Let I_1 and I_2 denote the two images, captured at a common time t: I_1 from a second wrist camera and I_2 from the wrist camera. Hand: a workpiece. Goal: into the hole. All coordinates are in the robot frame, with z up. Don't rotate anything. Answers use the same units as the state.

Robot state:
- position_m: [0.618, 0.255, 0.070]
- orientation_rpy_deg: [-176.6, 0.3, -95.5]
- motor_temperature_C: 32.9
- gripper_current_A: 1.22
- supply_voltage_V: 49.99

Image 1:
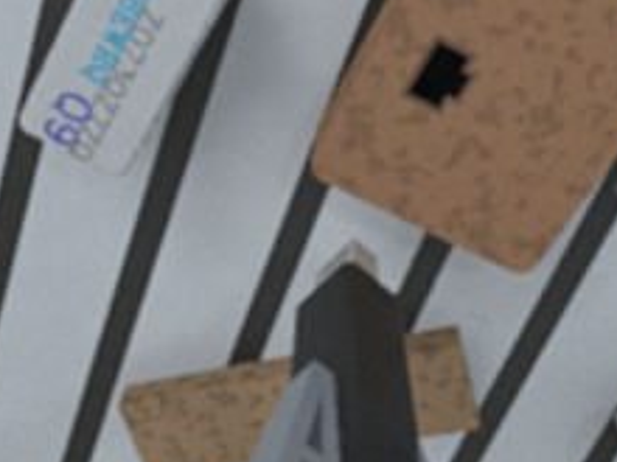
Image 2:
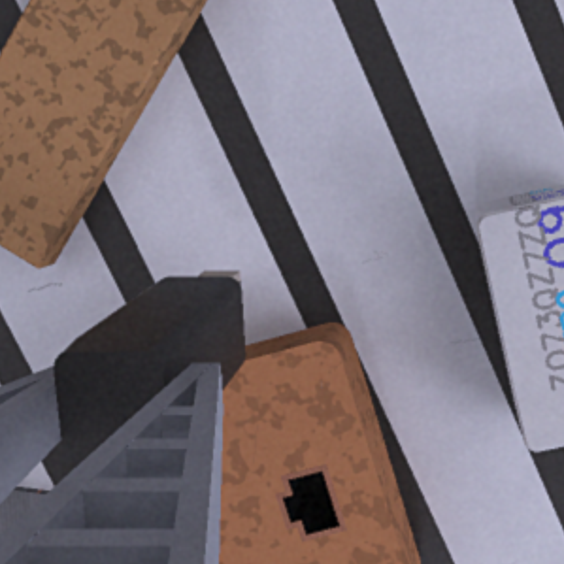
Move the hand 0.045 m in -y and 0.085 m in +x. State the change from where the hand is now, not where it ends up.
[0.085, -0.045, 0.000]

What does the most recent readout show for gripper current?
1.22 A

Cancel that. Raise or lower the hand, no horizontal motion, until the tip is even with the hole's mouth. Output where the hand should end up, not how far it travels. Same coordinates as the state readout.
[0.618, 0.255, 0.066]
